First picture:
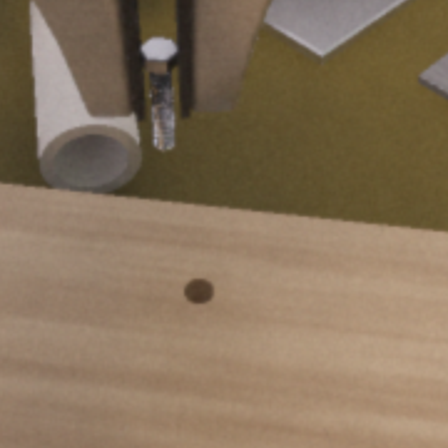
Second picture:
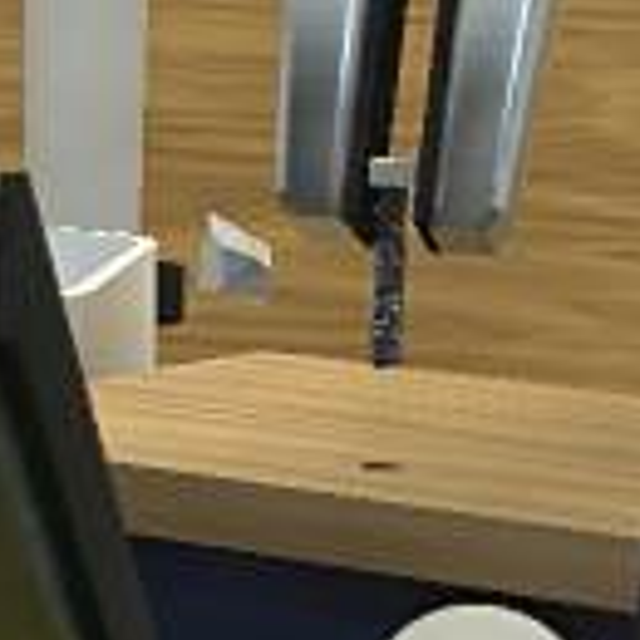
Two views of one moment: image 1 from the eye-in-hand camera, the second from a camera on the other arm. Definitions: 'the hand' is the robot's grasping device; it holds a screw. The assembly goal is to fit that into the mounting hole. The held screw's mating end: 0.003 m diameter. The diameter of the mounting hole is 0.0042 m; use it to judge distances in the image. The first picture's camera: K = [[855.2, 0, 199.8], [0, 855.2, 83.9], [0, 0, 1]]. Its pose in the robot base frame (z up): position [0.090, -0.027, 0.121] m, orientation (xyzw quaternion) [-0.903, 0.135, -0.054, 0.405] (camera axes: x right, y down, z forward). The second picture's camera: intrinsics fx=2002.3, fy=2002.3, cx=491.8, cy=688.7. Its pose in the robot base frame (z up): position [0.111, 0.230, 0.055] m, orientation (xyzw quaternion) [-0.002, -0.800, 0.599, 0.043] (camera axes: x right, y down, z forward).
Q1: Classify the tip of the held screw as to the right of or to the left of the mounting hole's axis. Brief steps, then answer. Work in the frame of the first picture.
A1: Lower end at x=164, y=143, mounting hole at x=199, y=291
Gap along the axis ≈ 11.8 mm
Pushed straight in, it lands at x=167, y=197
Its miss has a component of 27.6 px to the left
Scale that way ≈ 6.91 px/mm
Offset = 27.6 / 6.91 = 4.0 mm
Final answer: Left

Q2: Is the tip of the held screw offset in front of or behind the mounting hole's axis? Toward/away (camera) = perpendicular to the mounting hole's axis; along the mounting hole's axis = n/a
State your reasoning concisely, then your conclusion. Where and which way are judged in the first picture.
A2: The first picture: lower end at x=164, y=143, mounting hole at x=199, y=291
The second picture: lower end at x=385, y=367, mounting hole at x=380, y=467
Let g be the gap along the axis, d the offset away from the first picture's camera, and s the offset to the right in the first picture
s ≈ -4.0 mm
In the first picture it looks 20.6 mm out along the axis: 0.57 g + 0.82 d + 0.02 s = 20.6
In the second picture it looks 8.6 mm out along the axis: 0.98 g - 0.17 d + 0.04 s = 8.6
Solving: g = 11.9 mm, d = 17.0 mm
Final answer: Behind

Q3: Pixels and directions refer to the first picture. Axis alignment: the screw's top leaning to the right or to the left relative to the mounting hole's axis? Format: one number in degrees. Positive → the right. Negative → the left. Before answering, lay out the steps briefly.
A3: Lower end at x=164, y=143
10 mm back along its center line: x=161, y=91
If it were straight, that would be at x=161, y=91
The difference has a component of 0.0 px to the right
At about 7.41 px/mm, that's 0.0 / 7.41 = 0.0 mm
Its top leans asin(0.0 / 10) = 0° that way
Final answer: 0
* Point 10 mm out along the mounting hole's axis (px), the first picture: x=198, y=245
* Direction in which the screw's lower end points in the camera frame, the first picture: [0.01, 0.74, 0.67]
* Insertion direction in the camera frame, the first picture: [0.01, 0.75, 0.67]
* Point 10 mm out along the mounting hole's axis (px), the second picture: x=386, y=362
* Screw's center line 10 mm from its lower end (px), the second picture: x=391, y=249
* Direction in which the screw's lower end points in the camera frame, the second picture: [-0.07, 0.96, 0.28]
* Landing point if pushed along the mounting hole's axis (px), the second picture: x=378, y=501

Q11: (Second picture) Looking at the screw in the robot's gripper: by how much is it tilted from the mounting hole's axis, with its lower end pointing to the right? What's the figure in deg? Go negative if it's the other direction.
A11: 0
